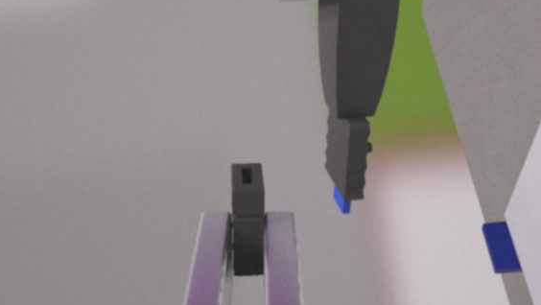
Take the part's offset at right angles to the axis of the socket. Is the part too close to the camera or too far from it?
Too close
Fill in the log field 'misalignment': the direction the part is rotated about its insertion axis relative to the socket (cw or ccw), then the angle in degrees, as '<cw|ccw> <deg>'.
ccw 7
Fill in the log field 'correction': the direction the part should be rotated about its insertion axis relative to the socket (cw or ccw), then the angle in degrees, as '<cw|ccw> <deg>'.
cw 7
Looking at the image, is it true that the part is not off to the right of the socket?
No
